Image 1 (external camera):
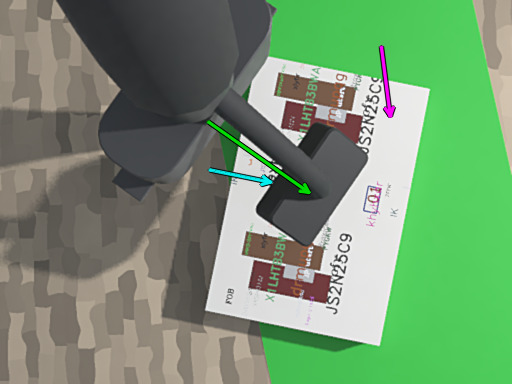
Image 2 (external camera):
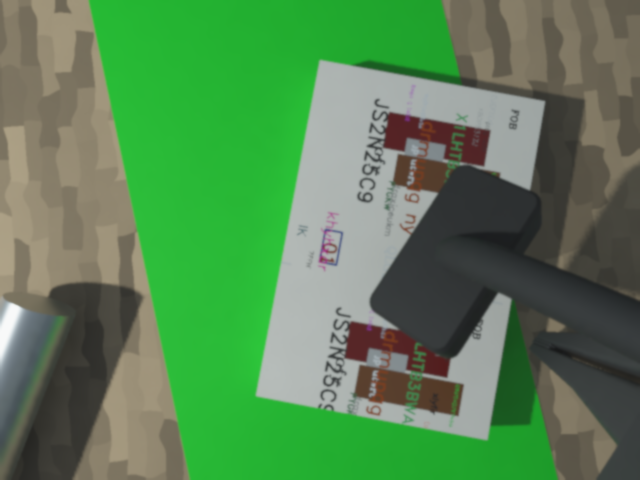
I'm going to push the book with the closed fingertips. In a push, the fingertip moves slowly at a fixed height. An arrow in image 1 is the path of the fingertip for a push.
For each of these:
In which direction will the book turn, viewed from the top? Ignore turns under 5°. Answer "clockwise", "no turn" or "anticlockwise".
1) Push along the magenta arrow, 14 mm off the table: clockwise
